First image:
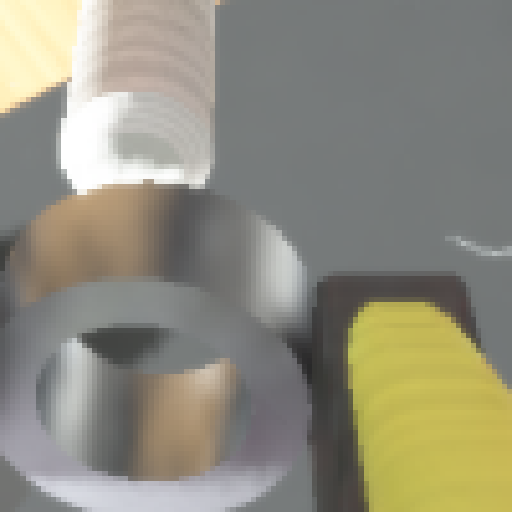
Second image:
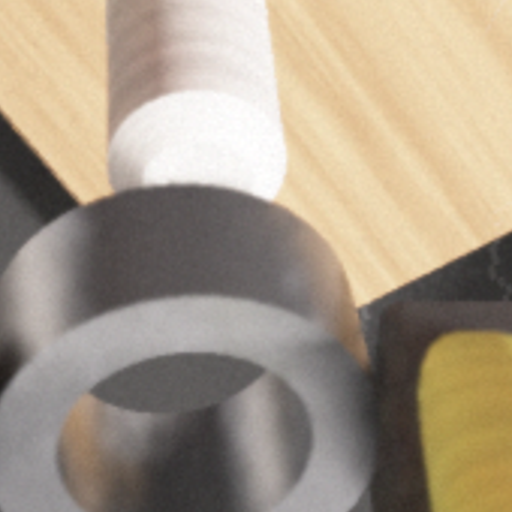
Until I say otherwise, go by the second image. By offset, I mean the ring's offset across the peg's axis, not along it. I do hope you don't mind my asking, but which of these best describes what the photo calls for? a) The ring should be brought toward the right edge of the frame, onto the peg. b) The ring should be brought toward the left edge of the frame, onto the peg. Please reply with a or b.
a
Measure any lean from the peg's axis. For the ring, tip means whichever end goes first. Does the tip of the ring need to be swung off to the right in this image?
Yes.
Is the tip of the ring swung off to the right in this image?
No.
